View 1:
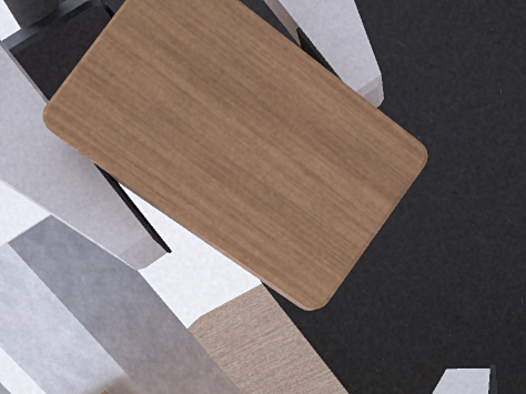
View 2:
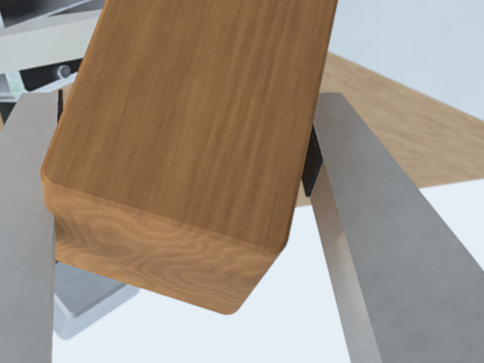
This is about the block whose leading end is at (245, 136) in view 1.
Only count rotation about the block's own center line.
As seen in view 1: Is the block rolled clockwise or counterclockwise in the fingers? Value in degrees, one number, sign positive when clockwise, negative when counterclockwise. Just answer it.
-18

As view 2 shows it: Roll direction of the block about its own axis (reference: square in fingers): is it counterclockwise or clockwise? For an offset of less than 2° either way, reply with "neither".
Clockwise
